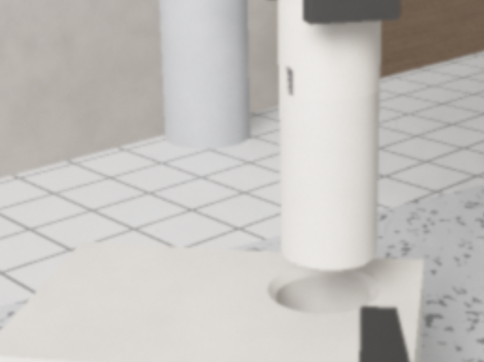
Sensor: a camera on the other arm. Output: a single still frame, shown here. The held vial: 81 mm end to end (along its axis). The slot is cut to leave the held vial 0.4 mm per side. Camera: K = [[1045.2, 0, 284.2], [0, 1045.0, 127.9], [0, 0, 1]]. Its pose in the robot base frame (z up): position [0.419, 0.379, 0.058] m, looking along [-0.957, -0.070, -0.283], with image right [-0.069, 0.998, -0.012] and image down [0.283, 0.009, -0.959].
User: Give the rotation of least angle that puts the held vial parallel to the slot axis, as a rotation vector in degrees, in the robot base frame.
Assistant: [0, 0, 0]

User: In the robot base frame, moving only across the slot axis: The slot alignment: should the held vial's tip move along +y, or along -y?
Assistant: -y

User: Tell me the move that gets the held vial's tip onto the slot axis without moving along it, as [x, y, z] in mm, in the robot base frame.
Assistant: [-5.7, -1.6, 0.0]

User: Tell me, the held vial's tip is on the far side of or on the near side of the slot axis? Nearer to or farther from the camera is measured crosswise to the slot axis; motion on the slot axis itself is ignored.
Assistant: Near side

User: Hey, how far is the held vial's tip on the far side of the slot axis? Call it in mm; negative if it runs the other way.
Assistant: -5.7
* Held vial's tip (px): [329, 253]
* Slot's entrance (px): [323, 288]
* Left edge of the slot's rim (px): [275, 288]
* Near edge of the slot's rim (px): [323, 310]
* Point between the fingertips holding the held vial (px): [326, 7]
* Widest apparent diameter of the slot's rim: 96 px
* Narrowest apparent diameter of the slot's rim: 41 px
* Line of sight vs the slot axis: 65°
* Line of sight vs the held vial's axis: 67°
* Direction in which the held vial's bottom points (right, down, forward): [0.01, 0.96, 0.28]
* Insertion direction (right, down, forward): [0.01, 0.96, 0.28]
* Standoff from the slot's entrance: 11.6 mm
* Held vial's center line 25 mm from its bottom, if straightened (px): [329, 150]
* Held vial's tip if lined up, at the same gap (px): [323, 243]
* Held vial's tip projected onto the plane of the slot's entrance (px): [329, 299]
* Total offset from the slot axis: 5.9 mm
